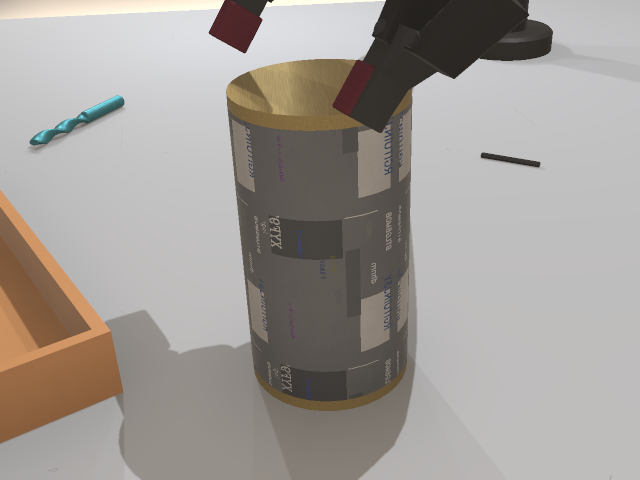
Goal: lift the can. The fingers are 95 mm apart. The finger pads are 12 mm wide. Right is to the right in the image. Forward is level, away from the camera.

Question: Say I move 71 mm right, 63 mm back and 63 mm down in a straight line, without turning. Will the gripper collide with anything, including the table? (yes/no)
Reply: yes
